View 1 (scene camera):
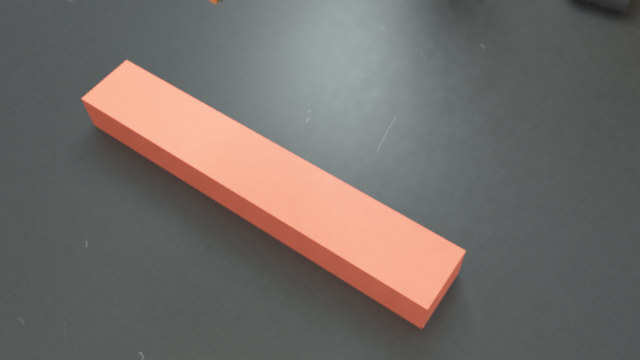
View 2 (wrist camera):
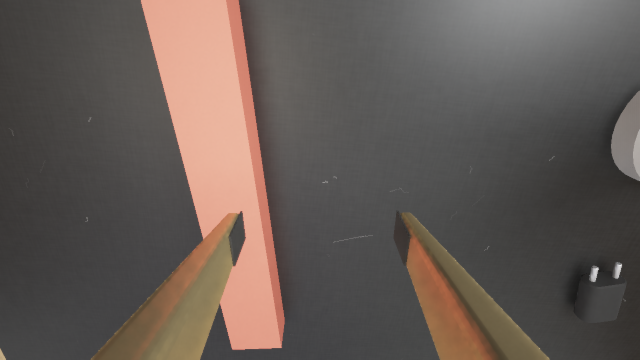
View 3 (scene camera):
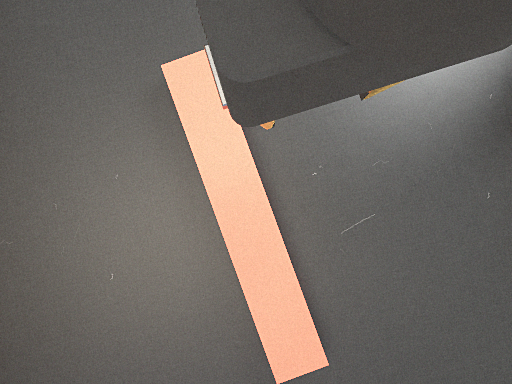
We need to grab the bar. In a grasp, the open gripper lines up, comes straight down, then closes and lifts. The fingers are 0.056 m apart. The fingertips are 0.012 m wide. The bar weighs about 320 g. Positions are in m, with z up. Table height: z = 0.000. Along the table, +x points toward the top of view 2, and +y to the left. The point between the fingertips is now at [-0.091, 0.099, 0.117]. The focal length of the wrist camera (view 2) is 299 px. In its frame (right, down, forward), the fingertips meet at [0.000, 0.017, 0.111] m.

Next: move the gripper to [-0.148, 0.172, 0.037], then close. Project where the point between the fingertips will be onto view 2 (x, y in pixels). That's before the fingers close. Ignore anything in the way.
[213, 230]

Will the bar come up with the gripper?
No.
